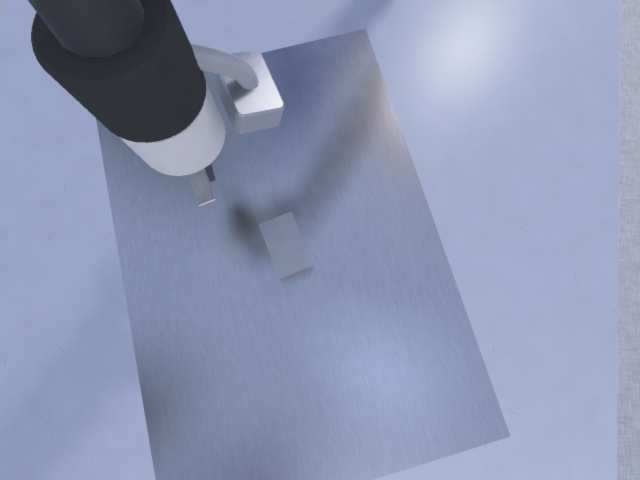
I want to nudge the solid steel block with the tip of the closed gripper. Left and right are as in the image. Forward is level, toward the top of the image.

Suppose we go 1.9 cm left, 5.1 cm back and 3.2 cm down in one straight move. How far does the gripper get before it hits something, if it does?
All the way
